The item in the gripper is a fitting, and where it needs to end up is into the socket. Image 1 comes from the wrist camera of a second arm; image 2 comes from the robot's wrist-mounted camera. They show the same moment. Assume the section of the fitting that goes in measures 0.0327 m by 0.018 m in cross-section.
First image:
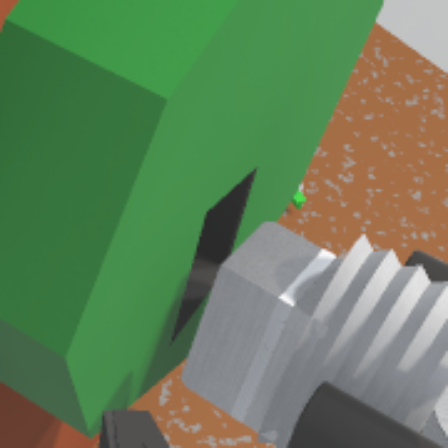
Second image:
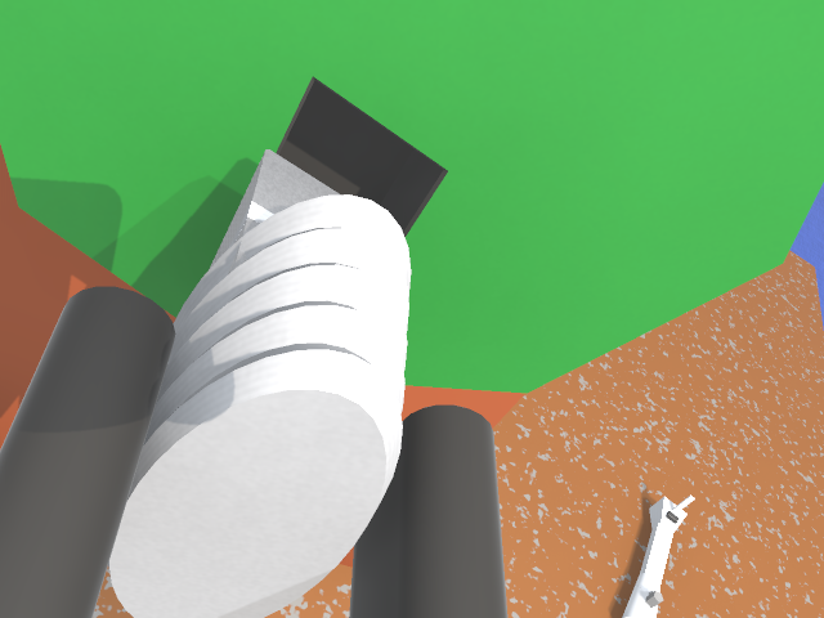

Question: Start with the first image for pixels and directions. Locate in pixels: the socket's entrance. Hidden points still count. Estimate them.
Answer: (215, 250)

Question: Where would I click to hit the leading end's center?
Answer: (224, 294)

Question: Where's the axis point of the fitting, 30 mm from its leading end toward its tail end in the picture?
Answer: (383, 389)

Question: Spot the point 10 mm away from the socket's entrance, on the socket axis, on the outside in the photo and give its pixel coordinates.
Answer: (266, 278)

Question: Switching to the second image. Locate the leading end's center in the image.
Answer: (289, 266)

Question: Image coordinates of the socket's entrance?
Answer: (330, 218)

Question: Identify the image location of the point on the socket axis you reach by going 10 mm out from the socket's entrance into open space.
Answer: (323, 270)

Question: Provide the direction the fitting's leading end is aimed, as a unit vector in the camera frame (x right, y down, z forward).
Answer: [0.04, -0.71, 0.70]

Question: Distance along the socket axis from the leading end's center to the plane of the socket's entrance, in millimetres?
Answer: 4.6 mm

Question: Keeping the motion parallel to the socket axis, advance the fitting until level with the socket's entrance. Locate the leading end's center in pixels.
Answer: (293, 243)

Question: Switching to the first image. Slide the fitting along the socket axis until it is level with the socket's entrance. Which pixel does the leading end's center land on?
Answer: (201, 281)

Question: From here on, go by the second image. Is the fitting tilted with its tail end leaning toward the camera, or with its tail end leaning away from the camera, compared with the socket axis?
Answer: Away

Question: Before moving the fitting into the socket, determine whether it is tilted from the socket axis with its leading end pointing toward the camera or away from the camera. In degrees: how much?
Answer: Toward, 2°

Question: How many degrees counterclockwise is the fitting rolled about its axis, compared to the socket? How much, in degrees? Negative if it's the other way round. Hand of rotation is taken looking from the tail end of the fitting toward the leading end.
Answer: 0

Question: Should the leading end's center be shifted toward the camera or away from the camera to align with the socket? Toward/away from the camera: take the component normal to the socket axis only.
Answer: Toward

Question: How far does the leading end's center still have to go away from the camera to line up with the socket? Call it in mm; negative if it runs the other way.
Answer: -5.1

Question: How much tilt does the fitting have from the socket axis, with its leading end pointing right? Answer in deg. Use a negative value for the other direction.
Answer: 1

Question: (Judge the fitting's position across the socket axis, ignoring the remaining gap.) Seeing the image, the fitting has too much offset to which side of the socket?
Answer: The left

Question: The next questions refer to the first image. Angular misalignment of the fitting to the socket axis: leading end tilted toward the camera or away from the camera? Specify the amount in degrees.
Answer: Toward, 1°

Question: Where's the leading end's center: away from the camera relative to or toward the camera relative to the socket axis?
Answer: Away
